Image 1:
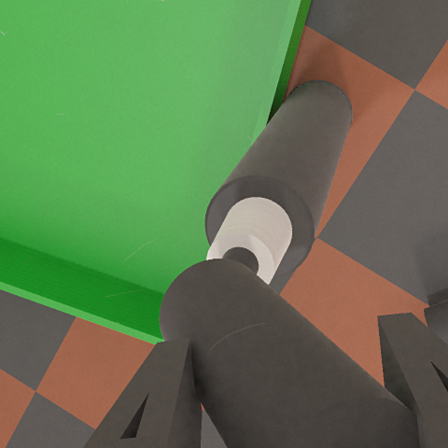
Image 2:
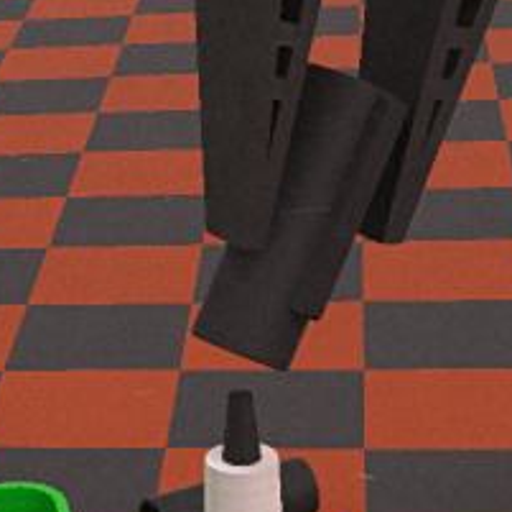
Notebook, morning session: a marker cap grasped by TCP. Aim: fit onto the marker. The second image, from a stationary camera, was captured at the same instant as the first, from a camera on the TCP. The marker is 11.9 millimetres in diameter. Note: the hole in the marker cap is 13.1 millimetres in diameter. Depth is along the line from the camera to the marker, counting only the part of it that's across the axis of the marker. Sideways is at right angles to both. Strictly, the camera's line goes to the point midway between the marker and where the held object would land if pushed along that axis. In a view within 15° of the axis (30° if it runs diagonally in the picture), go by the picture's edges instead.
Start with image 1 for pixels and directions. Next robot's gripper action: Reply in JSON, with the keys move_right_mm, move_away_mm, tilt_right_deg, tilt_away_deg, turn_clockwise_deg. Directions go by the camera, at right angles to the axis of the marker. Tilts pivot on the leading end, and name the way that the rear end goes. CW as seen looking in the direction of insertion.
{"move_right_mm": 0.1, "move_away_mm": 0.2, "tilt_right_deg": -24, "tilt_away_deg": 20, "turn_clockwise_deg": 0}
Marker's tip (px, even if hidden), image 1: (225, 293)
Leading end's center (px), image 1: (214, 312)
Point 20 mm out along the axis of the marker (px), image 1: (188, 364)
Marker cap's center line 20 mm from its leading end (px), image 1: (264, 373)
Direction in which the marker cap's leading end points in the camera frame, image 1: [-0.28, -0.17, 0.95]
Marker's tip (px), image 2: (240, 394)
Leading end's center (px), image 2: (238, 352)
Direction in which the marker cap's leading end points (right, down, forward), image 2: [-0.36, 0.92, 0.14]
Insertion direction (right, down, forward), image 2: [0.10, 0.91, 0.41]
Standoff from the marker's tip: 7 mm
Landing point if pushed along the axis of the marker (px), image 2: (239, 394)
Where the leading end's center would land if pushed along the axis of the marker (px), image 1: (225, 291)
